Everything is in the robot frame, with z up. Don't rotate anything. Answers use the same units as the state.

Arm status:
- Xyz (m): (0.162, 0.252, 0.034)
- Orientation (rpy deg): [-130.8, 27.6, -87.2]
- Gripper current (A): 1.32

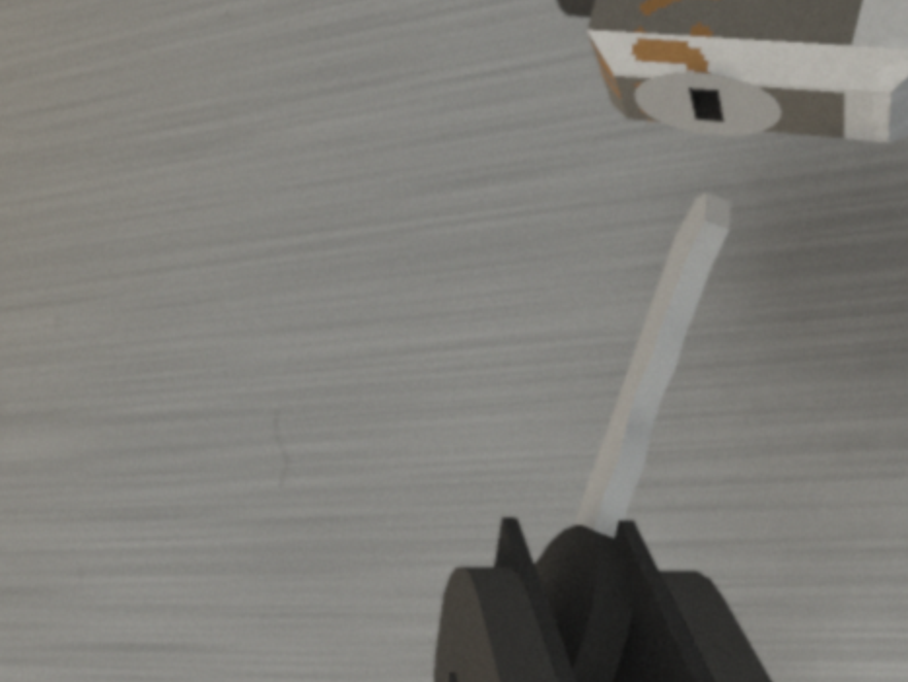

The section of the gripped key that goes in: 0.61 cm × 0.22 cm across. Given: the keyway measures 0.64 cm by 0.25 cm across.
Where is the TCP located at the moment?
(0.162, 0.252, 0.034)
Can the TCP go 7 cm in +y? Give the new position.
(0.162, 0.322, 0.034)
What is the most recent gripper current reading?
1.32 A
